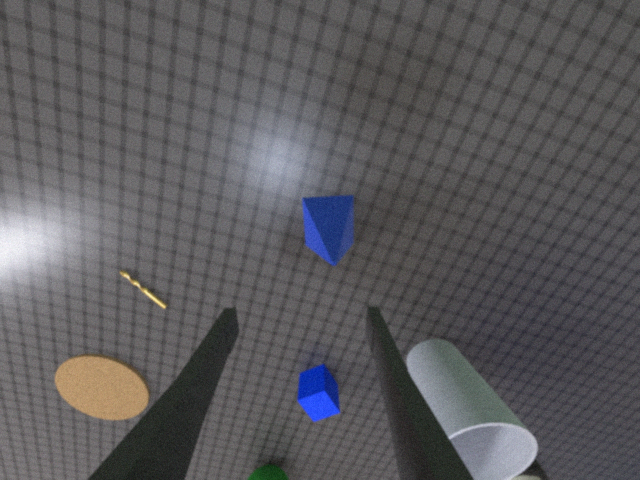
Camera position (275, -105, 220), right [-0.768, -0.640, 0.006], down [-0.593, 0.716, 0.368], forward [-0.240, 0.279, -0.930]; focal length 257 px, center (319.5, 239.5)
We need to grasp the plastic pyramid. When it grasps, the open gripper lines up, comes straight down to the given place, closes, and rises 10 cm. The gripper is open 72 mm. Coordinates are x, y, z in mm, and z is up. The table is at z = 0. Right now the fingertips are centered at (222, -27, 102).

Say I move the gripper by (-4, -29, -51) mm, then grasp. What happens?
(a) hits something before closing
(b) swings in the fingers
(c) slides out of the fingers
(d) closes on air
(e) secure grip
e

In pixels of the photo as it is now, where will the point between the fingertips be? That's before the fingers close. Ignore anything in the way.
(335, 250)

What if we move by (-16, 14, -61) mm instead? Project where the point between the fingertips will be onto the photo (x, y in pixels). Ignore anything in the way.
(311, 290)

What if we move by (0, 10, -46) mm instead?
(297, 286)

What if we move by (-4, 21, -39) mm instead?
(292, 305)

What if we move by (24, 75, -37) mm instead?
(218, 332)
